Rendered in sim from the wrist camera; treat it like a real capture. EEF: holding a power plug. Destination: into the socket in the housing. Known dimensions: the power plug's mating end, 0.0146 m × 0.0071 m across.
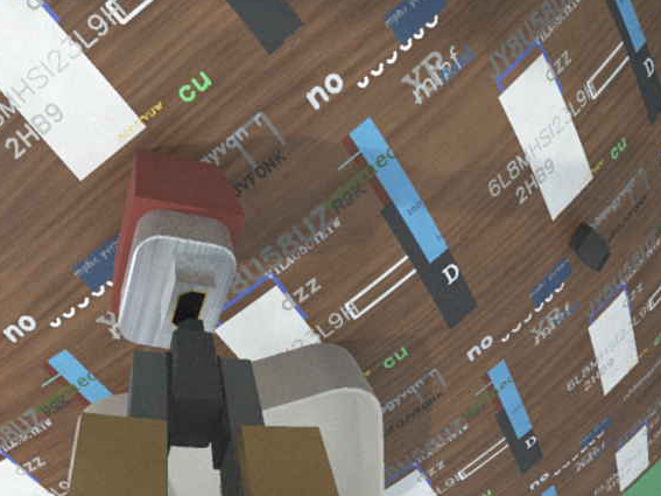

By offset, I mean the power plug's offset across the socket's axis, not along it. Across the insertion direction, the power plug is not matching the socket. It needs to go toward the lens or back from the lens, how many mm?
Toward the lens, 3.9 mm.

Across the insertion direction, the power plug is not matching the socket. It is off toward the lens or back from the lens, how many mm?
Back from the lens, 3.9 mm.

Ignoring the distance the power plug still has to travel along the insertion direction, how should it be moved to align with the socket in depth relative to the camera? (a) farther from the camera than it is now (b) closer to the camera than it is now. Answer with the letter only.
b

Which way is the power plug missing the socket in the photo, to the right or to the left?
It's missing it to the left.

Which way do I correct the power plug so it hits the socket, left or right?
right

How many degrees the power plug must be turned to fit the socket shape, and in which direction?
5° clockwise

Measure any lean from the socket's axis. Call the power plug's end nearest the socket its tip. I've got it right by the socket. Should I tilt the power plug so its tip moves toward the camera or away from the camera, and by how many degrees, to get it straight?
Tip toward the camera, 3°

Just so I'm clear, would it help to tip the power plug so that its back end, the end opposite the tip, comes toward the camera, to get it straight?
No

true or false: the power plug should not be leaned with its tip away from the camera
true
